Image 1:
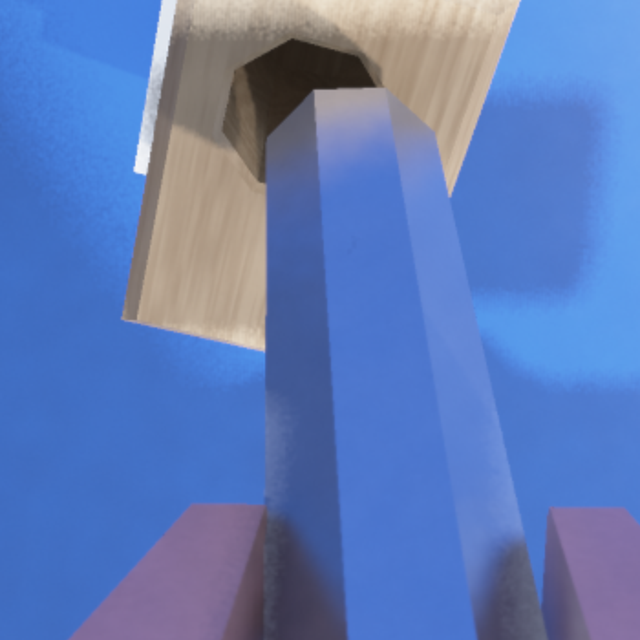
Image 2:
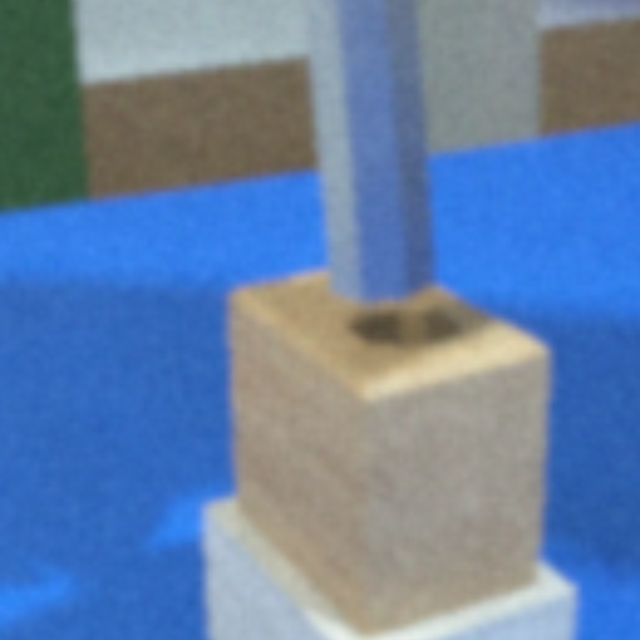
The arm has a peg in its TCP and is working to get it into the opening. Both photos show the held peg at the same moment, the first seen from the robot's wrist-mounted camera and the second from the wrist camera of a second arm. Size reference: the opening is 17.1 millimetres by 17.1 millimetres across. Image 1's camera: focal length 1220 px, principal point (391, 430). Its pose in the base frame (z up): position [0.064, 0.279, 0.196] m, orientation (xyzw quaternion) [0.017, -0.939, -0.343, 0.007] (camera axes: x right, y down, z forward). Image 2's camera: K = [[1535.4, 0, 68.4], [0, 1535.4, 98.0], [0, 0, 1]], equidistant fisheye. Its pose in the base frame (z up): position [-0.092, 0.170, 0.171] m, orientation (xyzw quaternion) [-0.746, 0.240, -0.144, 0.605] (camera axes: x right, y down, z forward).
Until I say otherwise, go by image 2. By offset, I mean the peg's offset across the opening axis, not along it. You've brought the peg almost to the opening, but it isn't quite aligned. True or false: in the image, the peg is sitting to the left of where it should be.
True

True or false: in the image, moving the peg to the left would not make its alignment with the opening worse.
False

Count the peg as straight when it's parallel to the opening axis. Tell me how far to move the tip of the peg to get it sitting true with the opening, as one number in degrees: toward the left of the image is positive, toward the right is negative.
3°

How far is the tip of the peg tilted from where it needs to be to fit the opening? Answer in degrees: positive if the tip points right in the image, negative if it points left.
+3°

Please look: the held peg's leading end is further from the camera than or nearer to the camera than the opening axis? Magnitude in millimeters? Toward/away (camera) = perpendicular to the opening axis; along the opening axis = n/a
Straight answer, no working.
3.6 mm nearer

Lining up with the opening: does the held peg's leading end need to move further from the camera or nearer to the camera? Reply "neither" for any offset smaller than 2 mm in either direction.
Further

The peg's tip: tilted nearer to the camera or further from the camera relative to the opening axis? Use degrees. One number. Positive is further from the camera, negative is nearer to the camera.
3

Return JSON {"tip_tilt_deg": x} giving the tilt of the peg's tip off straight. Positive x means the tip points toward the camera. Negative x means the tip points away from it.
{"tip_tilt_deg": -3}
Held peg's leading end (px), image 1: (351, 166)
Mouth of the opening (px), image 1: (305, 125)
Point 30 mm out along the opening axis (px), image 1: (288, 280)
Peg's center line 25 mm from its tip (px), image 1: (366, 308)
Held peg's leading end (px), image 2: (383, 279)
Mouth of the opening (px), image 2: (406, 323)
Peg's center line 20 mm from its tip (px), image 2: (374, 161)
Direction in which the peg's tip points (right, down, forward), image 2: [0.14, 0.95, 0.26]
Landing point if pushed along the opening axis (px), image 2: (384, 332)
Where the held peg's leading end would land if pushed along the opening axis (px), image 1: (353, 125)
